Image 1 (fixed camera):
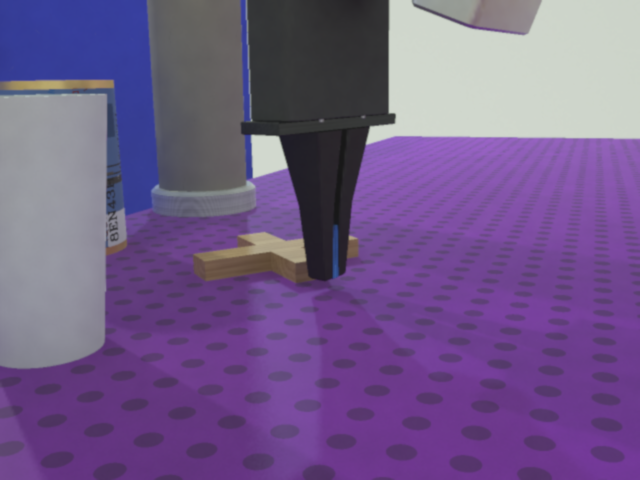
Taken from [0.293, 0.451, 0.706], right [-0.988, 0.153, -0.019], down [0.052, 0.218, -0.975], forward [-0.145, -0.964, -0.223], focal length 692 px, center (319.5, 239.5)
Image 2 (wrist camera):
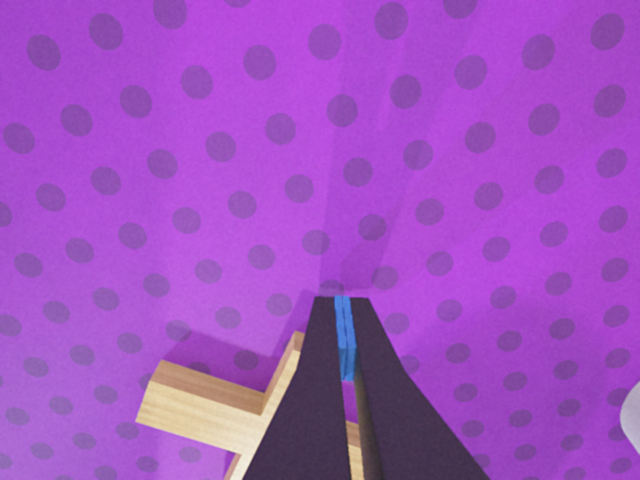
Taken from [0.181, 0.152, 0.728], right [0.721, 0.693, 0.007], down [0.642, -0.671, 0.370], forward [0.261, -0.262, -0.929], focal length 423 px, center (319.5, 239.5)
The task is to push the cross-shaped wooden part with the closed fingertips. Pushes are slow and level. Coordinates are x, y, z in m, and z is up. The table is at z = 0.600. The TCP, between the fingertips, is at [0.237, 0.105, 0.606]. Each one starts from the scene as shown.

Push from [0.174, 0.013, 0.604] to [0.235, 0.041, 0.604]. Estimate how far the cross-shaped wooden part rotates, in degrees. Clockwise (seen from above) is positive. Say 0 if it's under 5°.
0

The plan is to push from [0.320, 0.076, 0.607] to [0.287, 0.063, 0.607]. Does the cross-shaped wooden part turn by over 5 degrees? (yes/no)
no

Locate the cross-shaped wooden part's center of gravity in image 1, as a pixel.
[278, 255]

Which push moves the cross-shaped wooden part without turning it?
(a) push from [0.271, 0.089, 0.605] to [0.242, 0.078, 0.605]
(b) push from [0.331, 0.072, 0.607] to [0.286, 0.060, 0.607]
(b)

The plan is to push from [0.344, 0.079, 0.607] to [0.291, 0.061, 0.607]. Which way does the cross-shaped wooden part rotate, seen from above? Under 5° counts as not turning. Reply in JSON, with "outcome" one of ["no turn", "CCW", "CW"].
{"outcome": "no turn"}

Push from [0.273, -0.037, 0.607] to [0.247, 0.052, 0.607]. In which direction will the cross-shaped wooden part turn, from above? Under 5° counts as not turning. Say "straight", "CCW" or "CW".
CW
